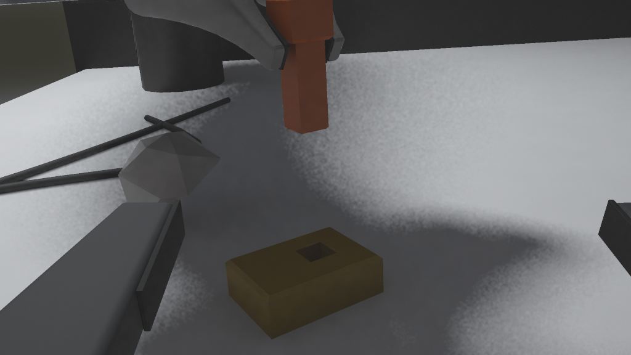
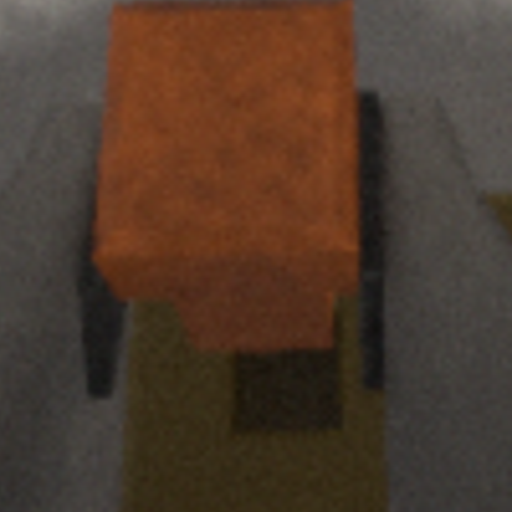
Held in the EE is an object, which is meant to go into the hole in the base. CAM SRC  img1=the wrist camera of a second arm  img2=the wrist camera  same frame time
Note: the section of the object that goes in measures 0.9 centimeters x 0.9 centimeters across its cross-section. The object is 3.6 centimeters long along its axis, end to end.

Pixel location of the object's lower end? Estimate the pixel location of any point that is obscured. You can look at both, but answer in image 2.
(266, 278)
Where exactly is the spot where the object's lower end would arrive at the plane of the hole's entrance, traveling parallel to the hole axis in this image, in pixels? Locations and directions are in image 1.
(314, 250)
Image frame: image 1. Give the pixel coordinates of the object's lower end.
(306, 128)
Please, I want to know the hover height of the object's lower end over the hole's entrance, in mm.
38.3 mm
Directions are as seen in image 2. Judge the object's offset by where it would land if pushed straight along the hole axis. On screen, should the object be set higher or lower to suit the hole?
higher
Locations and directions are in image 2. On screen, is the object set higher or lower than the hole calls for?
lower
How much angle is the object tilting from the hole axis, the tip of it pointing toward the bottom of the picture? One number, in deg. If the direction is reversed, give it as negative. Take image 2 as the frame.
0
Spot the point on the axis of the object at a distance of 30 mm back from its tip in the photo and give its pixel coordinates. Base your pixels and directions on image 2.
(235, 148)
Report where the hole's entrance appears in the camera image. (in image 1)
(315, 250)
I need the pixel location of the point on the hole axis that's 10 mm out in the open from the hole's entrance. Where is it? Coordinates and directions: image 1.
(314, 220)
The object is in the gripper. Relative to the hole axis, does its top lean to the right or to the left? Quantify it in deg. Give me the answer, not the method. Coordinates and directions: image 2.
0 degrees
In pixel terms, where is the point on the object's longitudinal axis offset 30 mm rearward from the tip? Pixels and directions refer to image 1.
(299, 18)
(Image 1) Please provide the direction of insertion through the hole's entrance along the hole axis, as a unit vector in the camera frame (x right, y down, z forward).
[0.05, 0.94, 0.34]
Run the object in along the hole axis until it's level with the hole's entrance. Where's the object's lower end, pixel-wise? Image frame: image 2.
(290, 379)
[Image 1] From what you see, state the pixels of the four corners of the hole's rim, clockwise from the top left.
(294, 249), (320, 240), (337, 251), (311, 261)
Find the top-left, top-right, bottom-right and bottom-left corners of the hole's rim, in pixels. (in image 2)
(234, 314), (340, 311), (341, 430), (231, 433)
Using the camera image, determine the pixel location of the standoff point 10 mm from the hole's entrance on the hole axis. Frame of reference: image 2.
(282, 349)
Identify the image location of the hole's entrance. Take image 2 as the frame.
(287, 371)
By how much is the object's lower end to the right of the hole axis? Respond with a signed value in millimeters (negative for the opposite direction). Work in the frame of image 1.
-0.6
